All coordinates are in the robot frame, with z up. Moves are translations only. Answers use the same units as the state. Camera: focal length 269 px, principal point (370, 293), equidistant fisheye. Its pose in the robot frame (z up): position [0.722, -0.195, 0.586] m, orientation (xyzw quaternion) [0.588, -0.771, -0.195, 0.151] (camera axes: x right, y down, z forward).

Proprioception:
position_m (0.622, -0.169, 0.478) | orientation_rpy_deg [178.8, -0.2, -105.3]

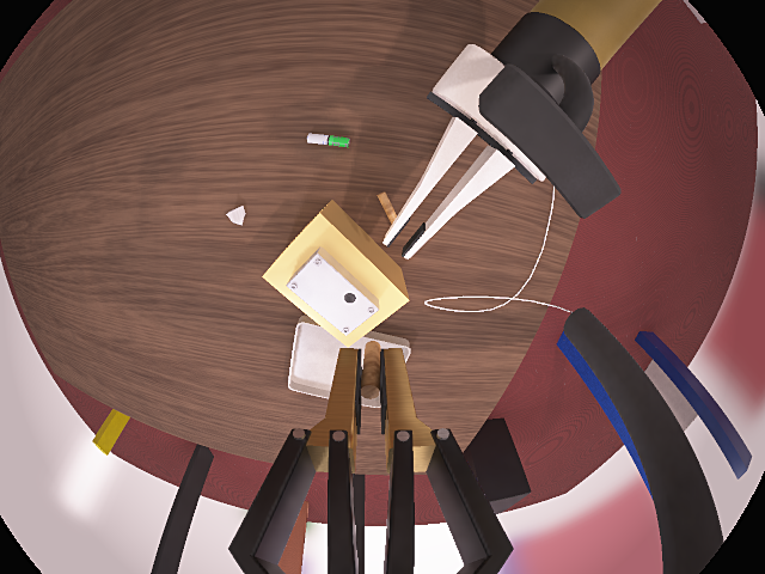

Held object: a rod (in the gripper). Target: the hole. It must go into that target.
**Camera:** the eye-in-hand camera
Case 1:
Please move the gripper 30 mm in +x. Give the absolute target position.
(0.652, -0.169, 0.478)

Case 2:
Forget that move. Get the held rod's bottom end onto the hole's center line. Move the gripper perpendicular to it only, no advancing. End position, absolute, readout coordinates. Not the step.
(0.619, -0.148, 0.478)
